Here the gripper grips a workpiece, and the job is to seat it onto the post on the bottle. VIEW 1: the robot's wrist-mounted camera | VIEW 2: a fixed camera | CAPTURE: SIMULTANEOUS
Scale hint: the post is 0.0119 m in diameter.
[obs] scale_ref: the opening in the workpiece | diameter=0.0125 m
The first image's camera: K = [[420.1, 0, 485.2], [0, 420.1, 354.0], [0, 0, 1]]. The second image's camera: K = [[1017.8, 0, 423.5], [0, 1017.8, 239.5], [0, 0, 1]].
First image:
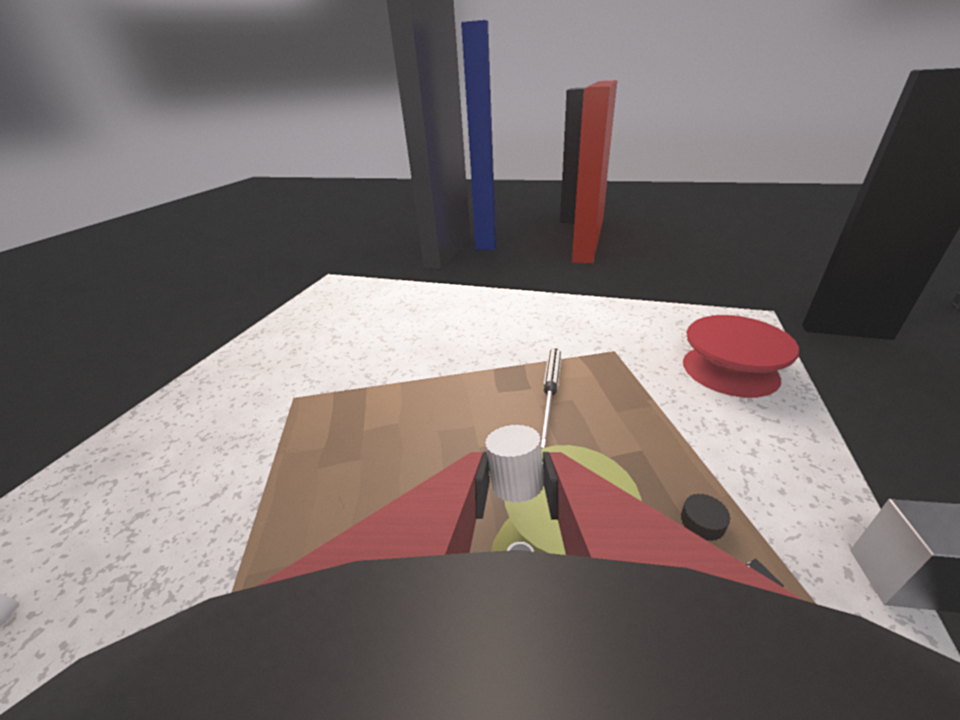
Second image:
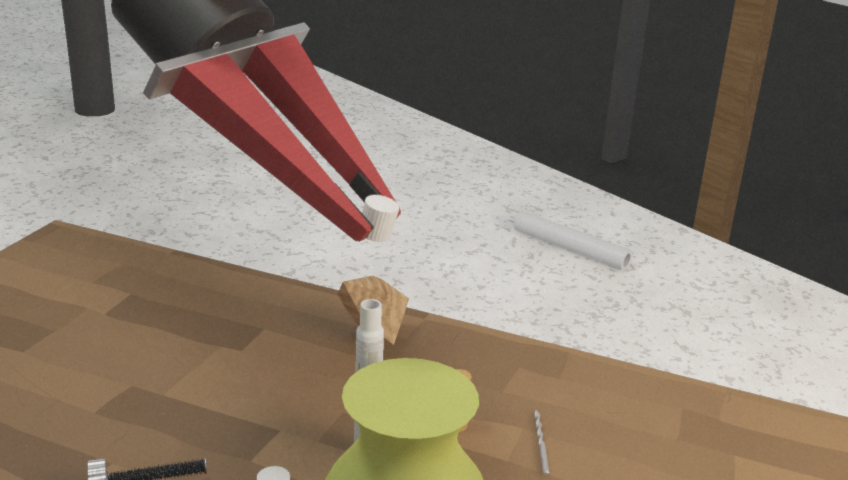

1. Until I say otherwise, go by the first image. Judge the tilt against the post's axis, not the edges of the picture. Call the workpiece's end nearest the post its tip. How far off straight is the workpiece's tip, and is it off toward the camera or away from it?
11°, toward the camera
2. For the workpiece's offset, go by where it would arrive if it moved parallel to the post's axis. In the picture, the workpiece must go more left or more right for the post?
More right
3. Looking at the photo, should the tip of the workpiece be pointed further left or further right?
It should be pointed further left.
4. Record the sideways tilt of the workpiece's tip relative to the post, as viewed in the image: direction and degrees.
Right, 5°
